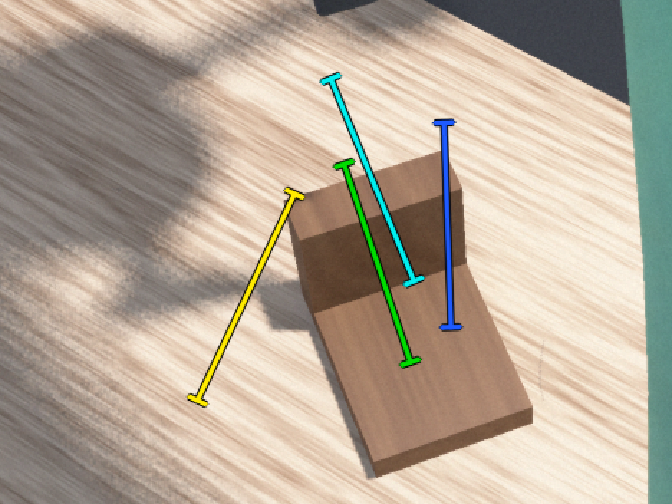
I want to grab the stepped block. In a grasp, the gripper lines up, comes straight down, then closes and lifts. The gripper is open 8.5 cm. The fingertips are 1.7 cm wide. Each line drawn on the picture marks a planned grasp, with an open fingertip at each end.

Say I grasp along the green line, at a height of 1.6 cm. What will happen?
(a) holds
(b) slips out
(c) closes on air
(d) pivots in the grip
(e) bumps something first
a
